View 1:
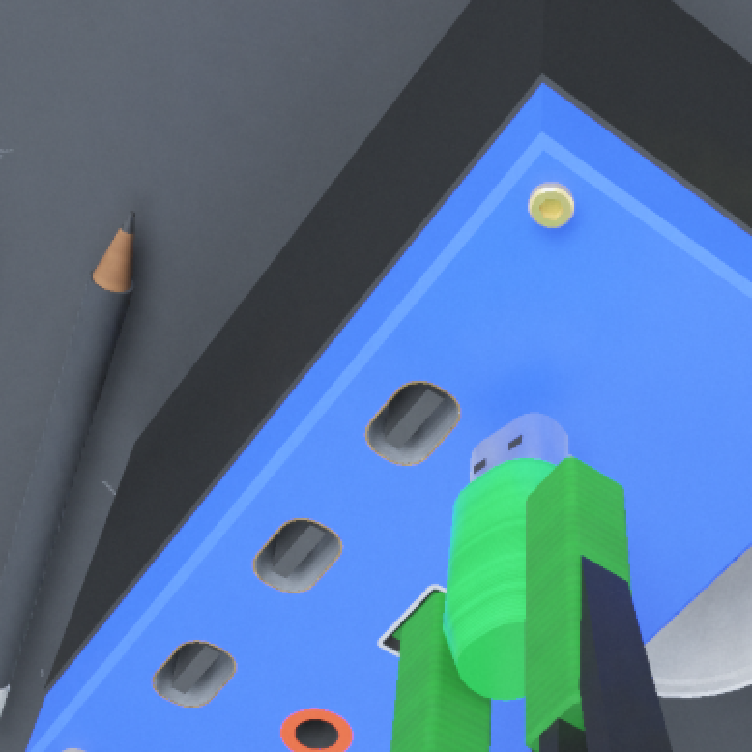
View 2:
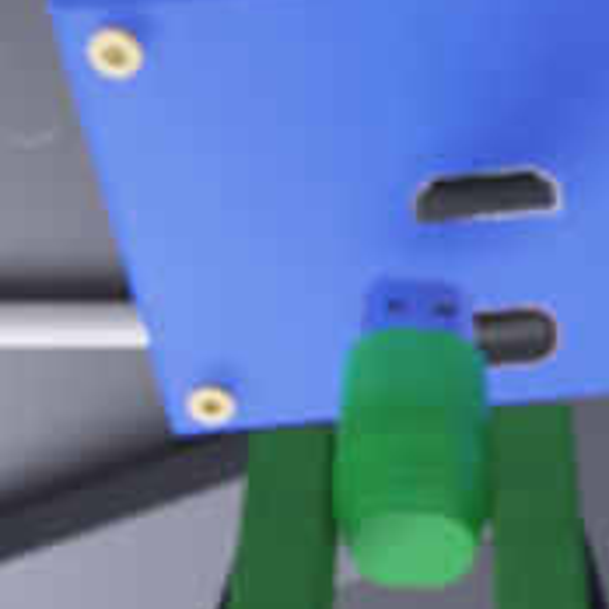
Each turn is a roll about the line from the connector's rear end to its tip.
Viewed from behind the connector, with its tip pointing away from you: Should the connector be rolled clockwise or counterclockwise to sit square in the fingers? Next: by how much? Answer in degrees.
Counterclockwise, 13.8°
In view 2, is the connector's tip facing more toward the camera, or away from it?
Away
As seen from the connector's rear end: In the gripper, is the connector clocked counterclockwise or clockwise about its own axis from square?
Clockwise
